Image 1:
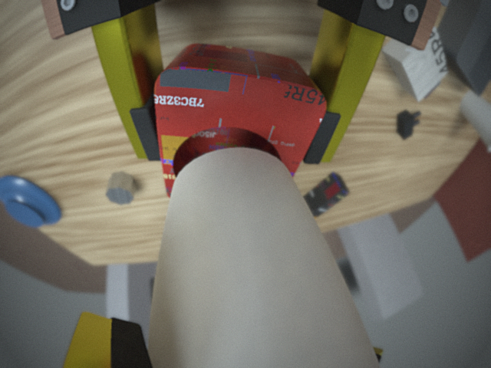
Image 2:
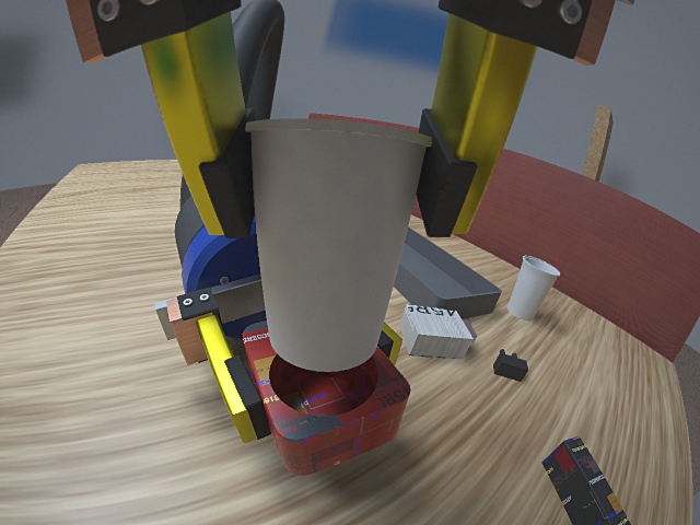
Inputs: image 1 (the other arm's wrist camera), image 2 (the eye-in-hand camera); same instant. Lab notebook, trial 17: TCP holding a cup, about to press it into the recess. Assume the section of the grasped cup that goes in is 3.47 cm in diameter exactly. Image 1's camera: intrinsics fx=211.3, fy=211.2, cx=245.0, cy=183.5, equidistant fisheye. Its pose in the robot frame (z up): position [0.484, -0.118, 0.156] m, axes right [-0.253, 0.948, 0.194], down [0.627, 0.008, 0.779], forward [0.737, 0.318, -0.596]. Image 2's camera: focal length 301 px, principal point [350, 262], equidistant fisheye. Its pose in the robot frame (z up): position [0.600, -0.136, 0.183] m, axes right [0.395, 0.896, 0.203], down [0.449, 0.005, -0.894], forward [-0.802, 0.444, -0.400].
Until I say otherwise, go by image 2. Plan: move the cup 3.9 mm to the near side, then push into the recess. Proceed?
Not yet. Tilt the cup's rear end 2.8° left and 6.8° to the near side, pivoting on its tip. Then make that move, and push it straight in.
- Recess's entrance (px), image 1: [227, 172]
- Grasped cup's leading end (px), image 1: [233, 197]
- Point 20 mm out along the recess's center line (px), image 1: [225, 225]
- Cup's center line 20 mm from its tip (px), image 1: [242, 262]
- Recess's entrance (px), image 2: [323, 370]
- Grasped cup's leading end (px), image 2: [323, 335]
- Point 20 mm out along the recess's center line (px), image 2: [323, 326]
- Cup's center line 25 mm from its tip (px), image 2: [328, 263]
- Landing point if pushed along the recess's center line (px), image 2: [323, 362]
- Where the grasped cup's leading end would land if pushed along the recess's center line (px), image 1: [233, 165]
